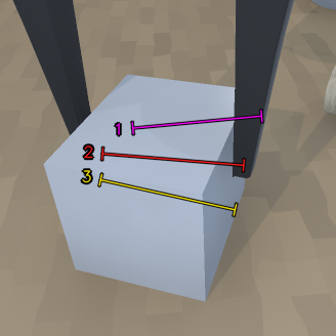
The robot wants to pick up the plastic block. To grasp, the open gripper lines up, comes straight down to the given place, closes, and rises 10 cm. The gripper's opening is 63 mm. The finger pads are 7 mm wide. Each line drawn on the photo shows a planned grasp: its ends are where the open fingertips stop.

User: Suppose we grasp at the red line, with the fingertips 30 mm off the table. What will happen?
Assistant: It's held firmly, and lifts cleanly.
